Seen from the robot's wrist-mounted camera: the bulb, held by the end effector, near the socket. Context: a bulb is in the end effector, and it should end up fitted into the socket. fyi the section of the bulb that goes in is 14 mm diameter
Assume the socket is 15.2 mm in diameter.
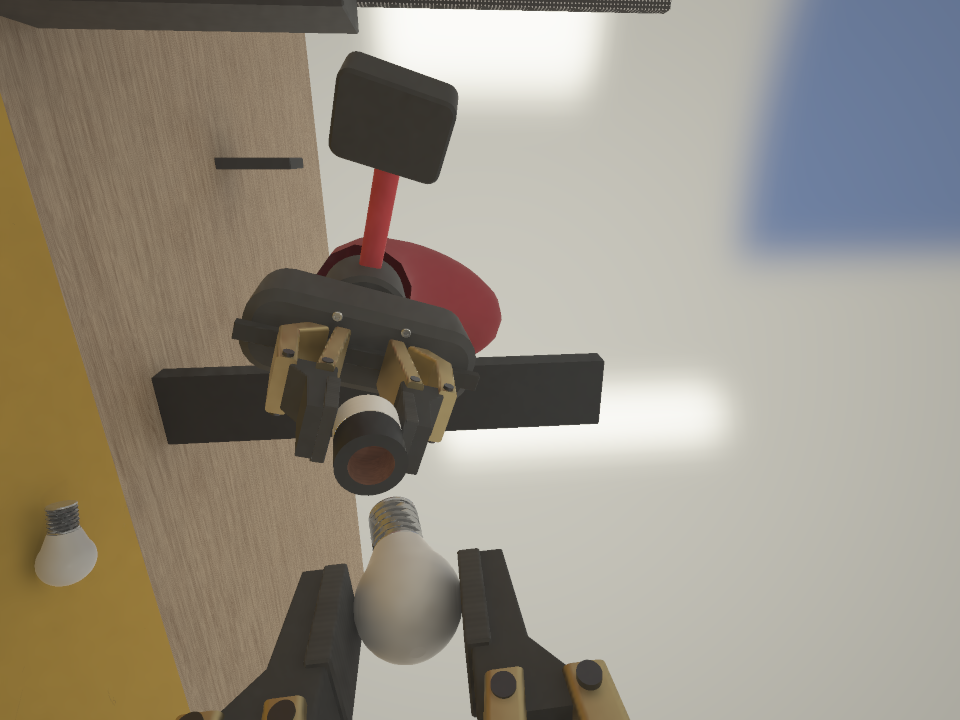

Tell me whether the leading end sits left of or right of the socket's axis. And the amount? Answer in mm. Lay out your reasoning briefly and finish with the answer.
Leading end at (392, 513), socket at (371, 465)
Gap along the axis ≈ 24.7 mm
Pushed straight in, it lands at (384, 463)
Its miss has a component of 13.1 px right
Scale that way ≈ 3.13 px/mm
Offset = 13.1 / 3.13 = 4.2 mm
So: Right, 4.2 mm
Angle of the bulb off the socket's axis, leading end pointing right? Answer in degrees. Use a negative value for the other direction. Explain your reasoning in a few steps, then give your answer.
Leading end at (392, 513)
30 mm back along its center line: (408, 602)
If it were straight, that would be at (406, 599)
The difference has a component of 1.8 px right
At about 4.33 px/mm, that's 1.8 / 4.33 = 0.4 mm
Its rear end leans asin(0.4 / 30) = 1° that way, so its leading end points left
So: -1
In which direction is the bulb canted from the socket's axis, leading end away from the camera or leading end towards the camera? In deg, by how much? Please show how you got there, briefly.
If it were straight, the bulb would be seen about 41° from end-on
It's seen about 44° from end-on
Its rear end leans 44 - 41 = 3° away from the camera, so its leading end points towards the camera
So: Towards, 3°
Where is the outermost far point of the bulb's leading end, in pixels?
(394, 530)
